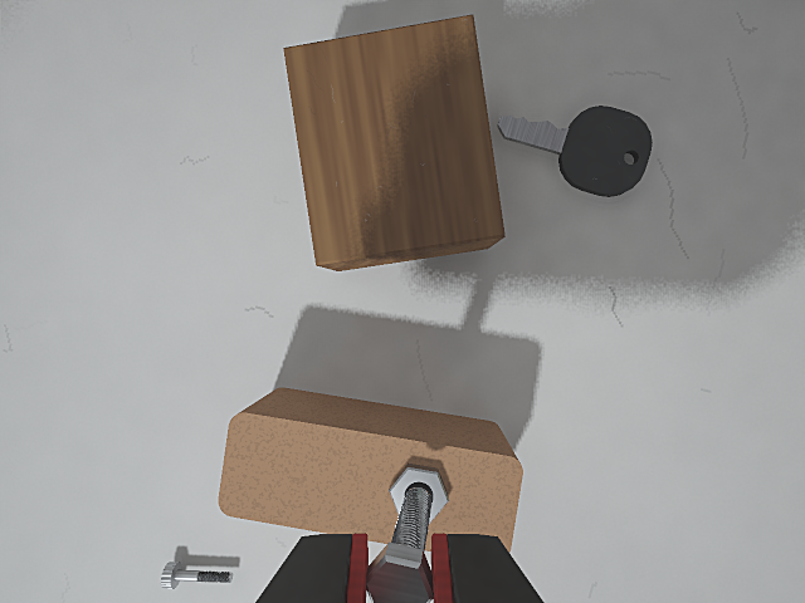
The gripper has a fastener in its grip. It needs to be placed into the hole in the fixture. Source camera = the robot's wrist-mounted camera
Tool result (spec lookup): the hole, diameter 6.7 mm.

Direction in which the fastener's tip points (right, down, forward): [0.14, -0.05, 0.99]
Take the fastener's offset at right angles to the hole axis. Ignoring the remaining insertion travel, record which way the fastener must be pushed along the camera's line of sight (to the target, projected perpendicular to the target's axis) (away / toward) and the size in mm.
Away, 3 mm
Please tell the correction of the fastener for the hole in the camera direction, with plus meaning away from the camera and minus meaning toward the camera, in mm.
+3 mm
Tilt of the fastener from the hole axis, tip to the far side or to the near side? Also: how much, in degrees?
1.5° to the near side
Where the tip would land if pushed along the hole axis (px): (418, 483)
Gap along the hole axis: 9 mm
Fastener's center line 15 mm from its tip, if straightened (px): (417, 536)
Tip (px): (418, 500)
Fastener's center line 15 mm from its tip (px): (409, 538)
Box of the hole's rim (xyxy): [404, 481, 433, 510]
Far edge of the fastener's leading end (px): (417, 514)
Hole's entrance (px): (418, 496)
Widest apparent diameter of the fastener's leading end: 28 px
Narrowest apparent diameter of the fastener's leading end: 26 px
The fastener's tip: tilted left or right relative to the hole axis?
Right
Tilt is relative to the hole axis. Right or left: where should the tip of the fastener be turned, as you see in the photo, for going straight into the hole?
left
